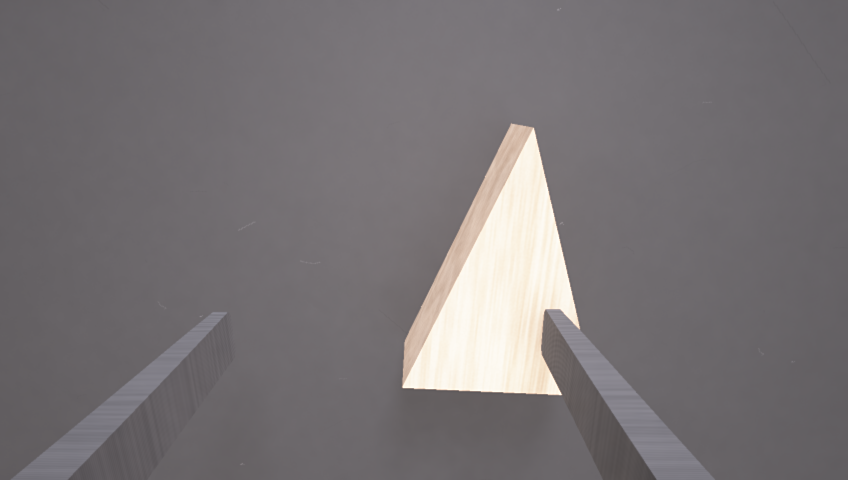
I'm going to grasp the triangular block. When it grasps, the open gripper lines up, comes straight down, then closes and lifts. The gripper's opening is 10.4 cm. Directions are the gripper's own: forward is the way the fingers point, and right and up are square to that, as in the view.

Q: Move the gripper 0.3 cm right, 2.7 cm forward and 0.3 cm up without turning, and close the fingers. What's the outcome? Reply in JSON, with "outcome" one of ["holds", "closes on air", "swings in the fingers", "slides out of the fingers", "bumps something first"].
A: {"outcome": "bumps something first"}

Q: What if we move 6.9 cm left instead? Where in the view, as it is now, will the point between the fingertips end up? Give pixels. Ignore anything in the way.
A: (183, 333)

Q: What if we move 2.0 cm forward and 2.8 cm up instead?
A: (390, 236)
